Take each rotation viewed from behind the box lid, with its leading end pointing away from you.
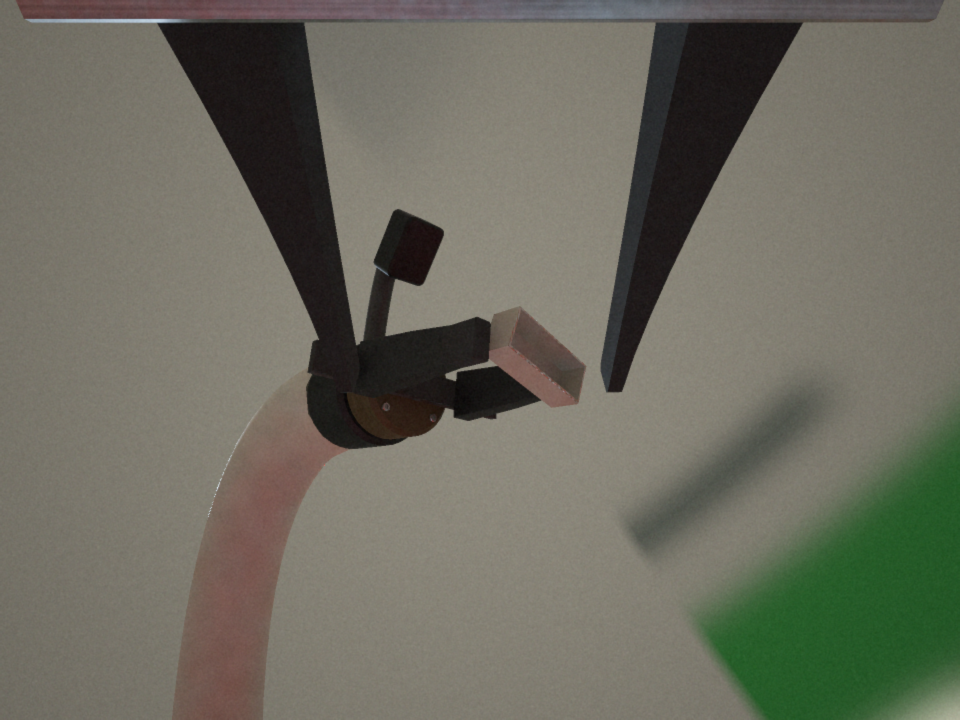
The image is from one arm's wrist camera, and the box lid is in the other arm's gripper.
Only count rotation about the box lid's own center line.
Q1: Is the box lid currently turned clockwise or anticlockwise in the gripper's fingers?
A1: anticlockwise
